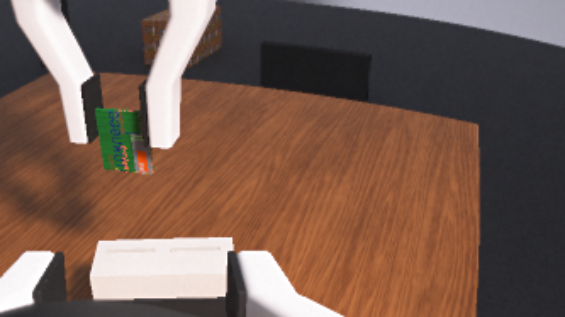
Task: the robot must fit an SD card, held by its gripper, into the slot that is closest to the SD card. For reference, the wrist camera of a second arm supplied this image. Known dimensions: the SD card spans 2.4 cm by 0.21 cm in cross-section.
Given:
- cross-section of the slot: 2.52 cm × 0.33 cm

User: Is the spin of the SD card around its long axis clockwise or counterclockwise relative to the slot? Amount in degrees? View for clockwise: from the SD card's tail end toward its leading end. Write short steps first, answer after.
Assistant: Across its leading end, its midline runs from [105, 168] to [153, 173]
Matched to the slot, that would run from [103, 172] to [154, 169]
So it's rolled about 15° clockwise
Final answer: clockwise, 15°
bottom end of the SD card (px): [128, 171]
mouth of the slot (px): [130, 250]
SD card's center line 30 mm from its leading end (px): [121, 114]
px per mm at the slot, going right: 2.0
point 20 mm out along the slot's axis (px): [126, 216]
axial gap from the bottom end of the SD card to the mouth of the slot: 43.1 mm
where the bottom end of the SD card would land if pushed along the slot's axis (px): [136, 247]
